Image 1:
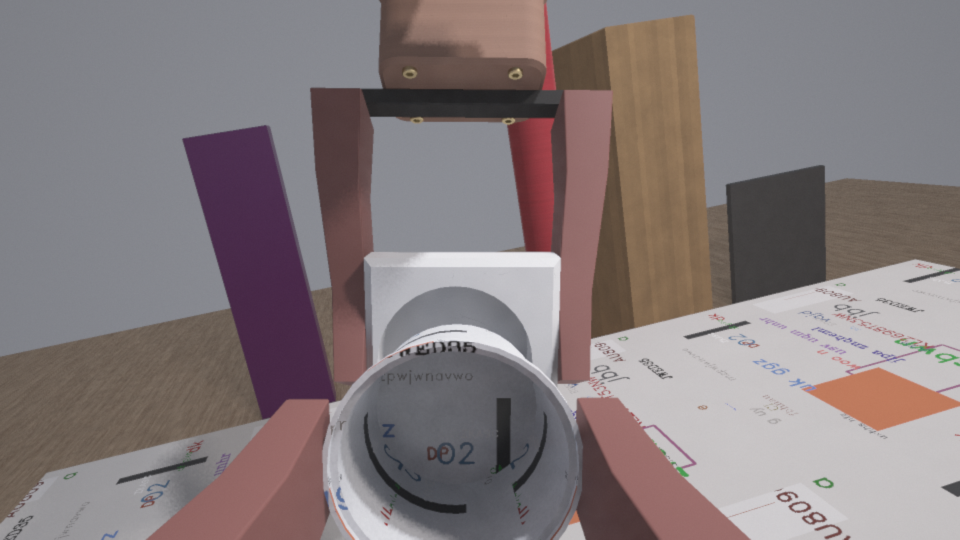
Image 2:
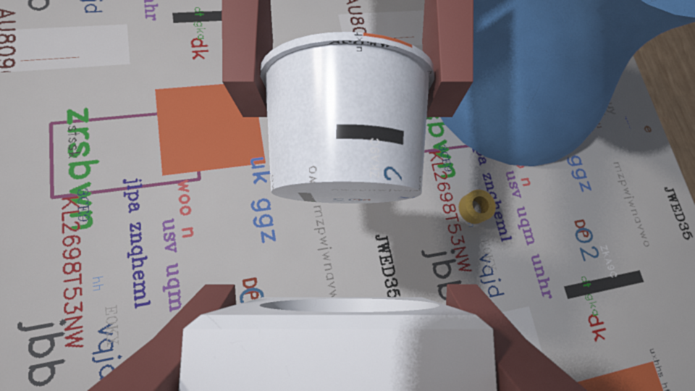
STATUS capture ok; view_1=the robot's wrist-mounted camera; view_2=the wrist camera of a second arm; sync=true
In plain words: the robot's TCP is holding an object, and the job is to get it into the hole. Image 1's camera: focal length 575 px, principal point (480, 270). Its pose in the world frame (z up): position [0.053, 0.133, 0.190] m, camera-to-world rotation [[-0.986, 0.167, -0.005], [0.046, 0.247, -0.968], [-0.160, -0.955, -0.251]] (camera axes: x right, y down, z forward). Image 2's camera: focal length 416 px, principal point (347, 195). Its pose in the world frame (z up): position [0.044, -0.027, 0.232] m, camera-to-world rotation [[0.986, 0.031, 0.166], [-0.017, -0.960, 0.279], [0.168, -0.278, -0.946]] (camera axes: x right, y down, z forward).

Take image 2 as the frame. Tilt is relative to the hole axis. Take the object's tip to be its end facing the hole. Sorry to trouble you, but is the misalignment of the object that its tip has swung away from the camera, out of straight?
Yes

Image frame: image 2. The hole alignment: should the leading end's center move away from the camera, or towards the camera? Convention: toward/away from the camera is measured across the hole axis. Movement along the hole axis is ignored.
towards
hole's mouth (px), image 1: (455, 362)
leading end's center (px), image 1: (456, 406)
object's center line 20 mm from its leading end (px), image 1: (455, 439)
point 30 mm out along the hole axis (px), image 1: (453, 400)
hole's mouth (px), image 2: (349, 303)
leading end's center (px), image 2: (346, 194)
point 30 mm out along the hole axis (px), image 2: (349, 189)
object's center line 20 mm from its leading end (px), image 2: (347, 124)
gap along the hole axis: 29.1 mm
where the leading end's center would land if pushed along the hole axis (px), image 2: (346, 303)
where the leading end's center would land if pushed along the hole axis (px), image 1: (457, 368)
